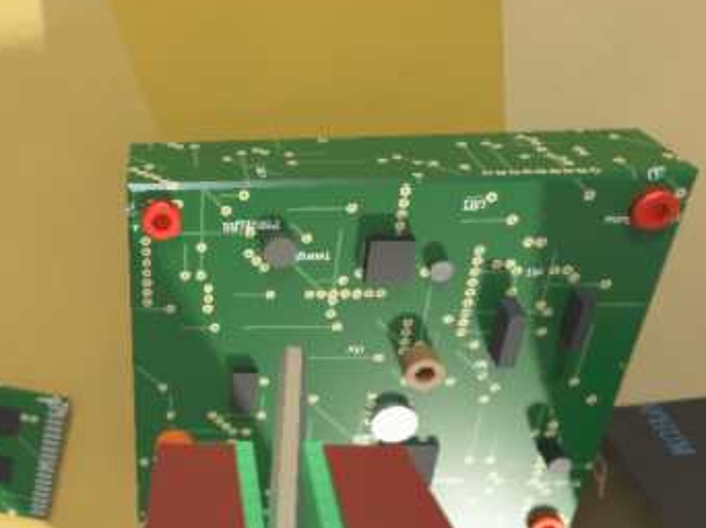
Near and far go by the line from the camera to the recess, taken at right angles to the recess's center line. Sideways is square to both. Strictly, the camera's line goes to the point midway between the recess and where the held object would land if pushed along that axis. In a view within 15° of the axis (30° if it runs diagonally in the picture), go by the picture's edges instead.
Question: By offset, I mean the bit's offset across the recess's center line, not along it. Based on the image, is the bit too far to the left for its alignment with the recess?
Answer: Yes
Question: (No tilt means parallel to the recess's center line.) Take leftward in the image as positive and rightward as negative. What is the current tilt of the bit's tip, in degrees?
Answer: -8°
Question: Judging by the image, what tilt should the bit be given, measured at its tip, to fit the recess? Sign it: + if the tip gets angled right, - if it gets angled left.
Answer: -8°
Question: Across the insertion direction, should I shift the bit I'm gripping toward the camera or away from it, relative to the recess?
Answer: I should shift it away from the camera.
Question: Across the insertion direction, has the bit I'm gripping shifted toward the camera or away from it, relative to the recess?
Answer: It has shifted toward the camera.
